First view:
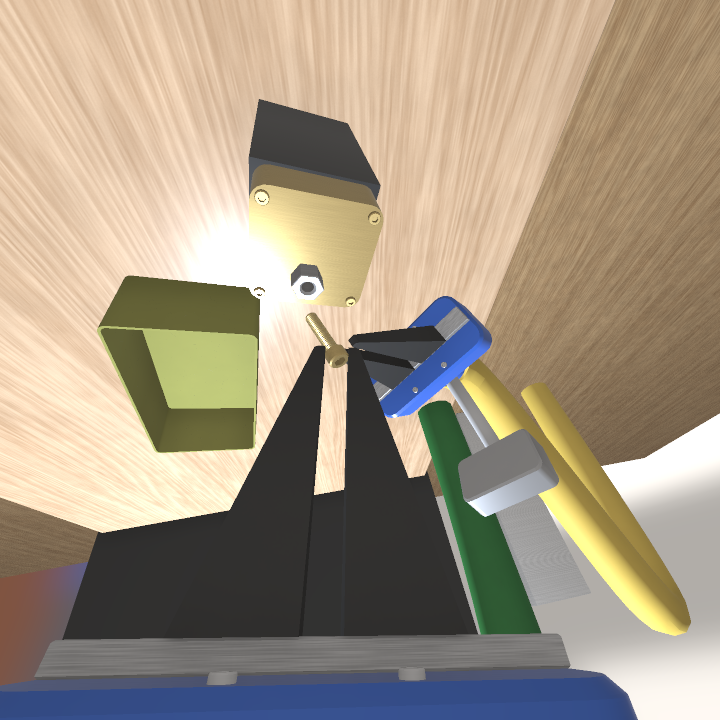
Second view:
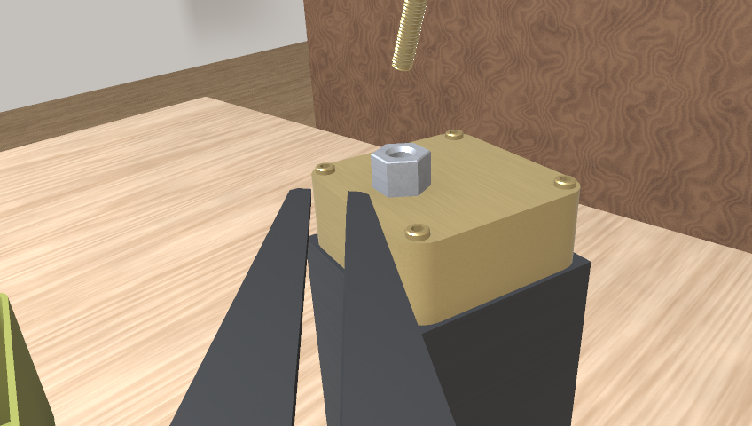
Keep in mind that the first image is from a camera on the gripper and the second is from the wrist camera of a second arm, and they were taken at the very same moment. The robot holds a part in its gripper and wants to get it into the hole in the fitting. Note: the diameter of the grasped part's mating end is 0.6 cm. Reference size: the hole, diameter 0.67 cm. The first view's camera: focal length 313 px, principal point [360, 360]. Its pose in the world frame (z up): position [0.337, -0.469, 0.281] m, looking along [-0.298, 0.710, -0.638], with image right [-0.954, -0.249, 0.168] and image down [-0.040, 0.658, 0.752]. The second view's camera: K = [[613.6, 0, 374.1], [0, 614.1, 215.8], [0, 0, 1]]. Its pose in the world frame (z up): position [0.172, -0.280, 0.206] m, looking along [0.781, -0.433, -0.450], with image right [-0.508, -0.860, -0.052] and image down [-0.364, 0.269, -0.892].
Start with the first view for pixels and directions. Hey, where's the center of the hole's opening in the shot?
[307, 288]

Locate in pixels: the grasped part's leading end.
[310, 317]

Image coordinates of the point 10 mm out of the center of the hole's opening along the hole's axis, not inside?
[309, 300]

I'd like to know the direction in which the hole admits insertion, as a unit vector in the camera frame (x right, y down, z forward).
[-0.17, -0.75, 0.64]

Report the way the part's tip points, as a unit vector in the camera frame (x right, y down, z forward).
[-0.49, -0.69, 0.53]

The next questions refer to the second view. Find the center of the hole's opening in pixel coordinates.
[400, 151]

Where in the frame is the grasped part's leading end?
[401, 66]

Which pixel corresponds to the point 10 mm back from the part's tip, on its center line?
[408, 32]

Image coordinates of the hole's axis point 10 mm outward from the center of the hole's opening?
[399, 119]

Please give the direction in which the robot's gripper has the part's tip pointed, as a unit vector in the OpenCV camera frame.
[-0.16, 0.73, 0.67]

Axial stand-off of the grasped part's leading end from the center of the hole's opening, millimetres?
24.7 mm

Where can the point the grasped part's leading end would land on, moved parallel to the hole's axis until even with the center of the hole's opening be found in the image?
[404, 150]

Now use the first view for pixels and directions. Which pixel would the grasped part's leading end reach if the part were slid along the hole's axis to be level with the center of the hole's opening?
[307, 285]

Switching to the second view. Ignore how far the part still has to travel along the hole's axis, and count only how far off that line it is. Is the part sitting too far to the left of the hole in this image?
No

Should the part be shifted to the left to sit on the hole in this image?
Yes

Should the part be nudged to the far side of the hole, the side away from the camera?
No

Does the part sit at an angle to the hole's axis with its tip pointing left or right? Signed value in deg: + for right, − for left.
-12.6

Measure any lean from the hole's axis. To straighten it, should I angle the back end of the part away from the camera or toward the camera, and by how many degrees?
Away from the camera, 15.6 degrees

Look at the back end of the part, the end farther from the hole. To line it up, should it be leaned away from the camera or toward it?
Away
